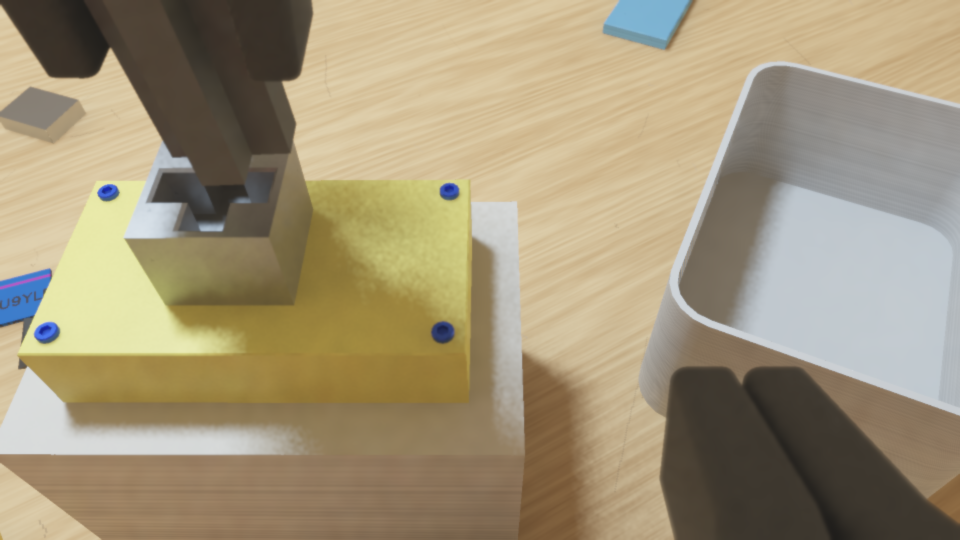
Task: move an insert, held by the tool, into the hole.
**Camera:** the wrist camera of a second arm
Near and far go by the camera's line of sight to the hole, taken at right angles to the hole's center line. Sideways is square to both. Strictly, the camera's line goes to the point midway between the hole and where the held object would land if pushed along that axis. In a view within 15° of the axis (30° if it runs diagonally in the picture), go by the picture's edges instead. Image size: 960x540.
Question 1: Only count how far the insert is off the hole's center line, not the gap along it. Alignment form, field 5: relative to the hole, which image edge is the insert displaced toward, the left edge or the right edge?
Right edge
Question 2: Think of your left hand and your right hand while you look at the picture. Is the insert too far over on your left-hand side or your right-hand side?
It's too far over on the right-hand side.
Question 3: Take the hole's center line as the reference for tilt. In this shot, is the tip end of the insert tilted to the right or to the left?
It's tilted to the right.
